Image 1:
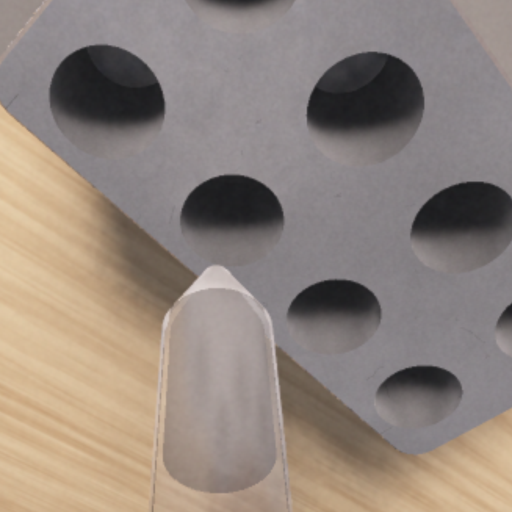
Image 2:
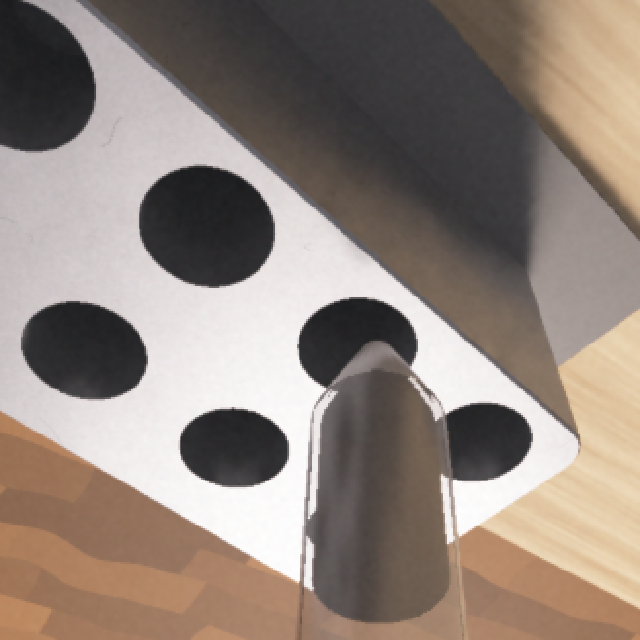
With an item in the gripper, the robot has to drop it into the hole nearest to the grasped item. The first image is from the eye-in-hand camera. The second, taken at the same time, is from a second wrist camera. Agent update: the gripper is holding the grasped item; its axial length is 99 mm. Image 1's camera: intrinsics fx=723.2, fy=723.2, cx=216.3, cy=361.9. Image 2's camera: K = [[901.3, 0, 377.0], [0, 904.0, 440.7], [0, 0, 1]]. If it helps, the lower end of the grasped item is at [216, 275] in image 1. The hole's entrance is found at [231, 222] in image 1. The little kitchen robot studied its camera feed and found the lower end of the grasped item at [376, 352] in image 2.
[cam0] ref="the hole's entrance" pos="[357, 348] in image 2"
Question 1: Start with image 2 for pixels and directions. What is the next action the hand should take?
Tilt the item's rear end 2.3° right, pivoting on its tip. Move the item 4 mm left and 7 mm away from the camera. Then slide it straight in.
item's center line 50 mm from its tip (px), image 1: [219, 438]
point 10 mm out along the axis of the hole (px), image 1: [231, 245]
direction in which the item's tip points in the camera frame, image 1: [-0.01, -0.66, 0.75]
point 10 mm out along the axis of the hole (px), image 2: [359, 379]
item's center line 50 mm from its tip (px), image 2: [380, 556]
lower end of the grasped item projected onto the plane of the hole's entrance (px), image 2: [373, 317]
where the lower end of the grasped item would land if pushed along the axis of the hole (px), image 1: [217, 249]
